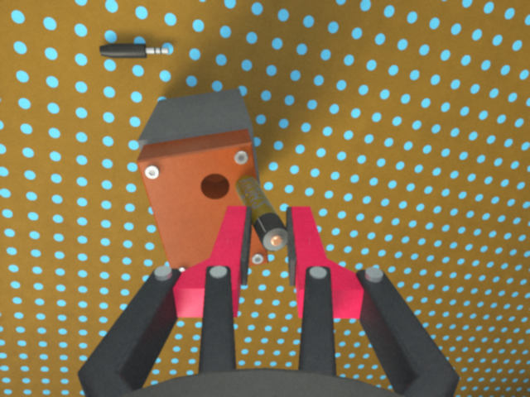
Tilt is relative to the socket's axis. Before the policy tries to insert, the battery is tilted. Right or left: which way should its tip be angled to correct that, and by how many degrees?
Right, 9 degrees

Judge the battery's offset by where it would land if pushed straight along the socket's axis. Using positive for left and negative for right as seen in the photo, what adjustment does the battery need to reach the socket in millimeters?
+13.8 mm
